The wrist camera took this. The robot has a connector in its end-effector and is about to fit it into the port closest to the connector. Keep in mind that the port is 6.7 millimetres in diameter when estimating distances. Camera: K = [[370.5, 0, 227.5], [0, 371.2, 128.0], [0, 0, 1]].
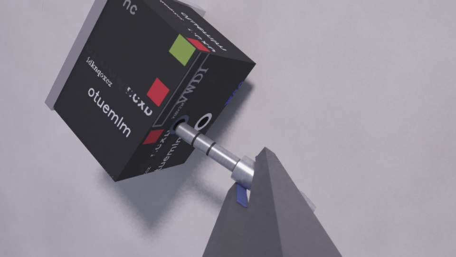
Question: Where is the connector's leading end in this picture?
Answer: (178, 127)
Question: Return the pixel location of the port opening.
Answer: (179, 124)
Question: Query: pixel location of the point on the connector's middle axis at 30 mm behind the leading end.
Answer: (238, 166)
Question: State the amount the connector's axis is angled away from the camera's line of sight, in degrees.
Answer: 69°
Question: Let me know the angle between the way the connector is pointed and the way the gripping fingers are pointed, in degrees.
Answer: 68°
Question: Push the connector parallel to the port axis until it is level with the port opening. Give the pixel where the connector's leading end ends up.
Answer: (175, 124)
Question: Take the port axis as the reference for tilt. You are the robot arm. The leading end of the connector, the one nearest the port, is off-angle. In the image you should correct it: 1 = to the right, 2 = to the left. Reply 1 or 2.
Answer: 1
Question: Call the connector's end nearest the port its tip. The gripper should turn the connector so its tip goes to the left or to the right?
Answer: So the tip goes to the right.
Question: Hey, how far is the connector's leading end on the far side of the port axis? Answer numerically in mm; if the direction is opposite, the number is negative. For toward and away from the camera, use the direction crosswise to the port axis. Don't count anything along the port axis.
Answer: -2.1
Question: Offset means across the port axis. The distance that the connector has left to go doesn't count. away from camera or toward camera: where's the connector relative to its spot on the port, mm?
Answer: toward camera, 2.1 mm
